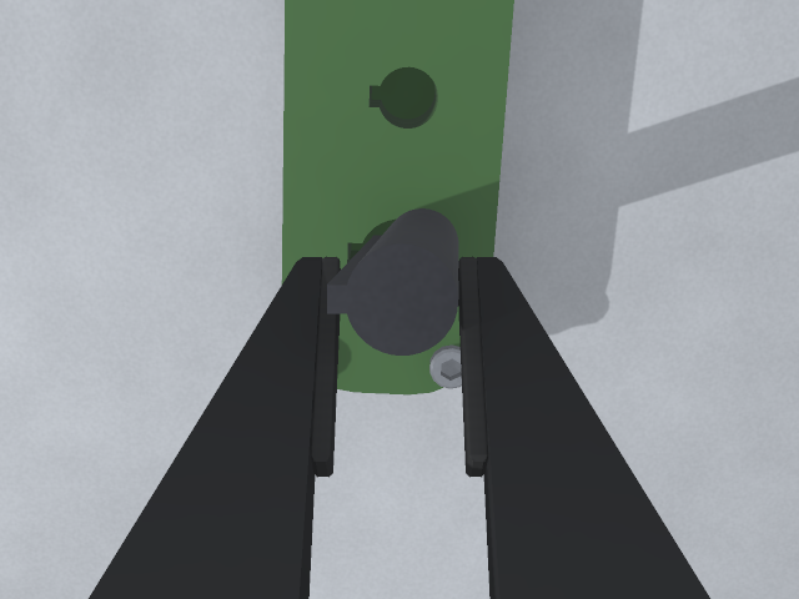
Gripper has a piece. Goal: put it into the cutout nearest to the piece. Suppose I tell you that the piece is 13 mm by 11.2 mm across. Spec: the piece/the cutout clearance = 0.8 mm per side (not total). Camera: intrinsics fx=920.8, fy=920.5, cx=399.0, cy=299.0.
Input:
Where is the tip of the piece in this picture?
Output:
(422, 245)
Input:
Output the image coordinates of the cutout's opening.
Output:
(400, 259)
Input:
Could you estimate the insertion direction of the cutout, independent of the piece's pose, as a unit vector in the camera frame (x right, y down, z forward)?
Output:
[0.00, -0.29, 0.96]
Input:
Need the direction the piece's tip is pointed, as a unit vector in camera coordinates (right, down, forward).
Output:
[0.06, -0.17, 0.98]
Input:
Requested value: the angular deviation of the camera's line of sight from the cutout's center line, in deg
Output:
15°
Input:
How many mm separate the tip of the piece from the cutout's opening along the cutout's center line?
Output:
Hard to tell from nearly end-on: probably 0 to 13 mm. A look from the side would help.
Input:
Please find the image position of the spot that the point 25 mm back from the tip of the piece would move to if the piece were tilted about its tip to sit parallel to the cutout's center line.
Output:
(426, 291)
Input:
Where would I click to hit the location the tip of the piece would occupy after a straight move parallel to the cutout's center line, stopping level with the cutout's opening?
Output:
(421, 242)
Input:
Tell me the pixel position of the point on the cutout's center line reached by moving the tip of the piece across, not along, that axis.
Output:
(400, 262)
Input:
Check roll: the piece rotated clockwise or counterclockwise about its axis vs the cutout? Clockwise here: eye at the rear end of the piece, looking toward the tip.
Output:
Counterclockwise
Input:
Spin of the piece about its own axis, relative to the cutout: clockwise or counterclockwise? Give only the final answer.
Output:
Counterclockwise
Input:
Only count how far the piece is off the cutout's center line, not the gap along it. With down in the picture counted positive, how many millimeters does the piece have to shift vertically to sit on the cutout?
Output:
3 mm
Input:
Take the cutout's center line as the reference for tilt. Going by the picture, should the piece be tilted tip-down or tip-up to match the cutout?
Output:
tip-up
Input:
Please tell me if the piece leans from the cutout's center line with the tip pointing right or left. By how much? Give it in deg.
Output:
Right, 4°
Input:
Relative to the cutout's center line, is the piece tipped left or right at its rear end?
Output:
Left
